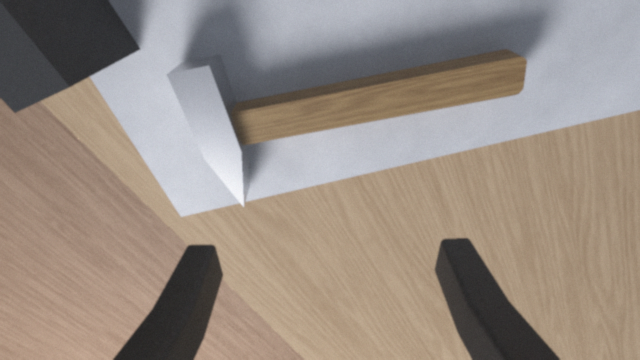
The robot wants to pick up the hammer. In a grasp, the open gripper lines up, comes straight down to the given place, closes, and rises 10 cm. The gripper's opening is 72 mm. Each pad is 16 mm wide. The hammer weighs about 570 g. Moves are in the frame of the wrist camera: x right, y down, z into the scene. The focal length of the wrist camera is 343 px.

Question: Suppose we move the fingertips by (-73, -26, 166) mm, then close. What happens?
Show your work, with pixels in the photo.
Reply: Open fingertips: (190, 181) and (278, 179)
Their height above the table: 8 mm
Way in: clear.
The fingers overlap it by 20 mm from their tips.
Width at the pads: 10 mm
Once gripped, the pads press on it about 15° from head-on.
Weight: about 570 g
Center of mass: (234, 121), 54 mm horizontally from the middle of where it's gripped
That's more twist than the pads can resist.
Answer: It swings in the fingers, since they grip too far from its center of mass.

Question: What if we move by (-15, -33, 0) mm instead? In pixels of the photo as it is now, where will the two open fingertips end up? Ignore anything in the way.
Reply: (174, 162) and (391, 156)

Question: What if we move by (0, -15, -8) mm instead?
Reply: (211, 220) and (446, 214)

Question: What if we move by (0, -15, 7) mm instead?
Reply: (225, 215) and (430, 210)

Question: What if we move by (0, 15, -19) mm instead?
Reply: (199, 331) and (461, 326)

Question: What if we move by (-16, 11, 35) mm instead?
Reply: (207, 268) and (373, 264)

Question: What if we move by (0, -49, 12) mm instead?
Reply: (229, 121) and (426, 115)

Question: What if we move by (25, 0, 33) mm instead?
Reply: (299, 243) and (468, 239)
